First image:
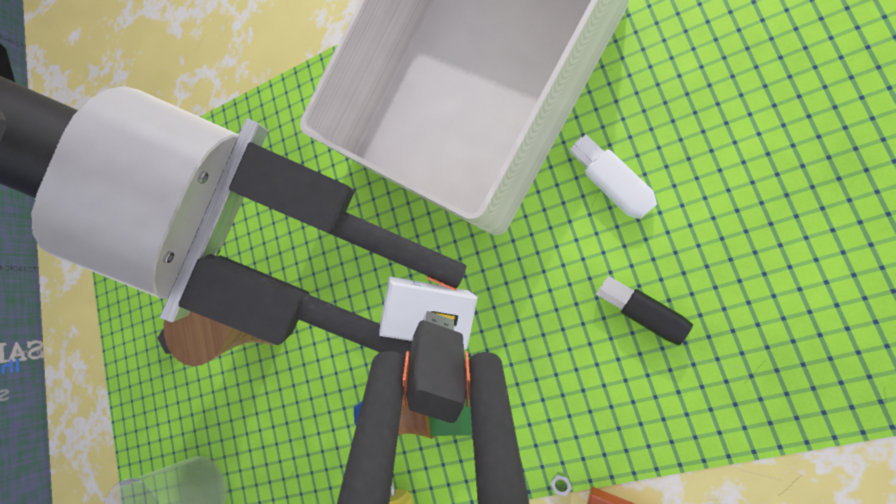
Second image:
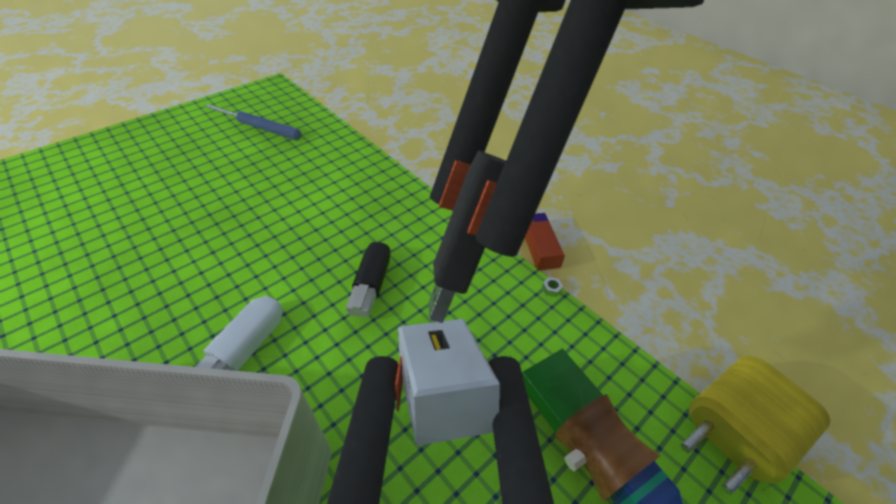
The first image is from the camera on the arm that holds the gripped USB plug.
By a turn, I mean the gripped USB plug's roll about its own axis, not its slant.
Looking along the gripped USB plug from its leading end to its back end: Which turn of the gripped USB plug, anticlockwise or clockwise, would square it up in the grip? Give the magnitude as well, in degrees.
Clockwise, 21.6 deg
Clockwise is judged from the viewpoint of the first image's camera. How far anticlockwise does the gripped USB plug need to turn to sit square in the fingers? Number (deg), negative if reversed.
+21.6
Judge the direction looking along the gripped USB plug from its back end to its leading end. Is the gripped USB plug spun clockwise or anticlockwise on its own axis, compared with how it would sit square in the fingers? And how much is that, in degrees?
Clockwise, 21.6 deg
